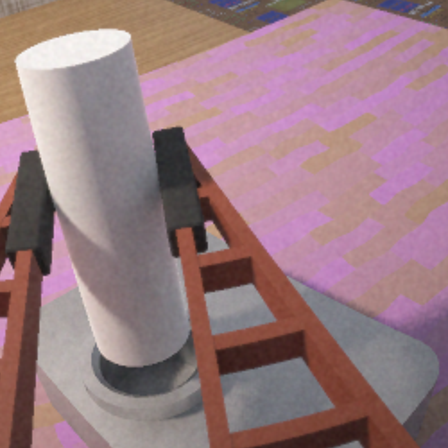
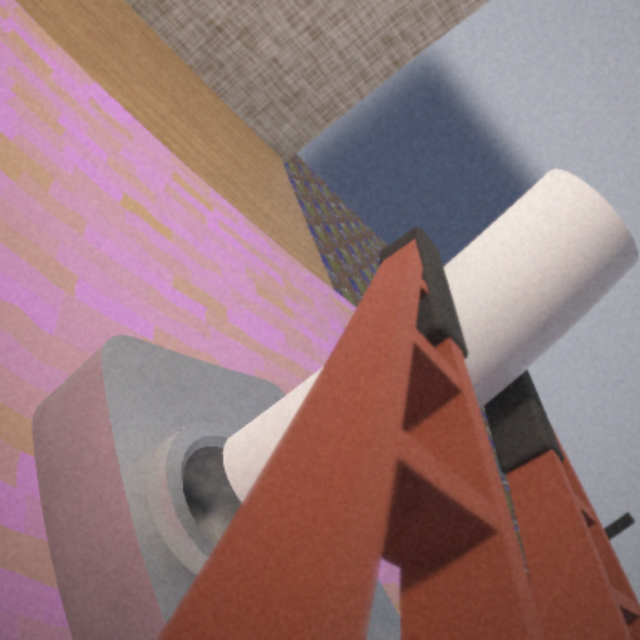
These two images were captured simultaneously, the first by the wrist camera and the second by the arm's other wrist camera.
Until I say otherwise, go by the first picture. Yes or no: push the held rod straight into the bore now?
No. Swing the held rod's tail end 6 degrees toward the viewer, pivoting on its leading end. Then slide it straight in.
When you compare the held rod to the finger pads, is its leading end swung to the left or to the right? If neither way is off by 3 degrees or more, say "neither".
neither
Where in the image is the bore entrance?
(148, 352)
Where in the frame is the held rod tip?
(142, 333)
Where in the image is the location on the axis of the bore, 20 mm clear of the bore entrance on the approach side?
(137, 312)
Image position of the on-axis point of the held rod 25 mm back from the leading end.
(127, 272)
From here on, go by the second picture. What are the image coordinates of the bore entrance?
(240, 499)
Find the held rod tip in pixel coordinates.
(268, 483)
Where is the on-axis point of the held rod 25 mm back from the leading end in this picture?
(352, 424)
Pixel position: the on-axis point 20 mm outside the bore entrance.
(303, 465)
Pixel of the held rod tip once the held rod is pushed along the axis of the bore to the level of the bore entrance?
(240, 498)
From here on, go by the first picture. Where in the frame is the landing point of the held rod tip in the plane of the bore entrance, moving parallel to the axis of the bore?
(147, 351)
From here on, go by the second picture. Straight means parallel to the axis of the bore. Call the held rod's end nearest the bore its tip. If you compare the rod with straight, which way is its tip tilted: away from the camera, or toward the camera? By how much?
Toward the camera, 4 degrees
